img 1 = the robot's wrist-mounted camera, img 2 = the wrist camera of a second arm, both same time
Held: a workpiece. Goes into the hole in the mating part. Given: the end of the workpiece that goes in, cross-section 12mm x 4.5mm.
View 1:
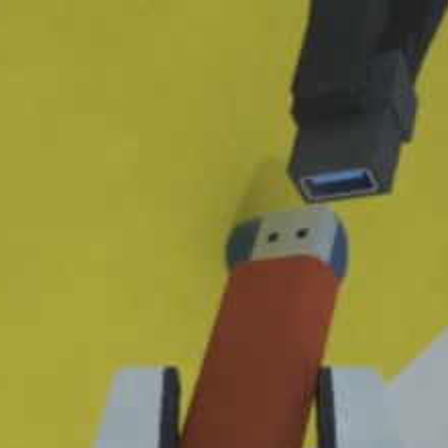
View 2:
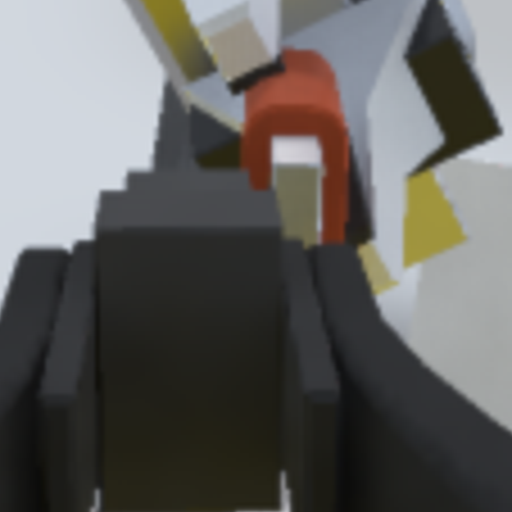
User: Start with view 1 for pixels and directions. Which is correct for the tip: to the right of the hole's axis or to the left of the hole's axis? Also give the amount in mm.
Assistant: Left, 5.1 mm
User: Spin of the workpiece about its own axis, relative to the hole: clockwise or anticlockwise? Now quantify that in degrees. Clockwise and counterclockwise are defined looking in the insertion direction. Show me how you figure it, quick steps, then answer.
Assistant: Across its tip, its midline runs from (269, 221) to (333, 211)
Matched to the hole, that would run from (268, 220) to (334, 212)
So it's rolled about 2° anticlockwise
Answer: Anticlockwise, 2°
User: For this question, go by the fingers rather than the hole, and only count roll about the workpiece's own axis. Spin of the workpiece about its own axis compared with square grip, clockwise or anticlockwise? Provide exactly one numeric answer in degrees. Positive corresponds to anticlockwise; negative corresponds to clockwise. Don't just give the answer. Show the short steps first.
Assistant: Across its tip, its midline runs from (269, 221) to (333, 211)
Square in the fingers, that would run from (265, 209) to (336, 223)
So it's rolled about 29° anticlockwise
Answer: 29
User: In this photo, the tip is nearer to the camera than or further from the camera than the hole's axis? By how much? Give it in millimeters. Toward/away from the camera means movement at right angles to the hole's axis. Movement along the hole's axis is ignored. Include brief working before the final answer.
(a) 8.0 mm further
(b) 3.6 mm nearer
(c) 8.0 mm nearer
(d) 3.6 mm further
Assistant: View 1: tip at (300, 216), hole at (338, 184)
View 2: tip at (295, 229), hole at (188, 272)
Let g be the gap along the axis, d the offset away from view 1's camera, and s the offset to the right in view 1
s ≈ -5.1 mm
In view 1 it looks 6.2 mm out along the axis: 0.78 g + 0.63 d + 0.01 s = 6.2
In view 2 it looks 9.5 mm across the axis (right is positive): -0.87 d - 0.5 s = 9.5
Solving: g = 14.5 mm, d = -8.0 mm
Answer: c
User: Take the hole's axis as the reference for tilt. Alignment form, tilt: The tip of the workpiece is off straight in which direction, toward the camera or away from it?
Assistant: The tip is off straight by 2° away from the camera.
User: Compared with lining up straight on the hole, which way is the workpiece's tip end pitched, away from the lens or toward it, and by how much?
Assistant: Away from the lens, 2°
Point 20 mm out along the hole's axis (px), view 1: (317, 276)
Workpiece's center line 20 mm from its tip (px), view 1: (273, 318)
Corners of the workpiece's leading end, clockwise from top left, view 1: (263, 213), (328, 202), (339, 220), (275, 230)
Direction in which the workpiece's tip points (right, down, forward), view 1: [0.24, -0.89, 0.39]
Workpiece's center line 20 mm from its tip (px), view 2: (292, 177)
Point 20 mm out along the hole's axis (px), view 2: (187, 211)
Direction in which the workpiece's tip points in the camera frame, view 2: [-0.05, 0.17, -0.98]
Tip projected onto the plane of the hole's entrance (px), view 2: (306, 275)
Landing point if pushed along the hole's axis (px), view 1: (316, 148)
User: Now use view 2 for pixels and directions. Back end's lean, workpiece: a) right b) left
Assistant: a
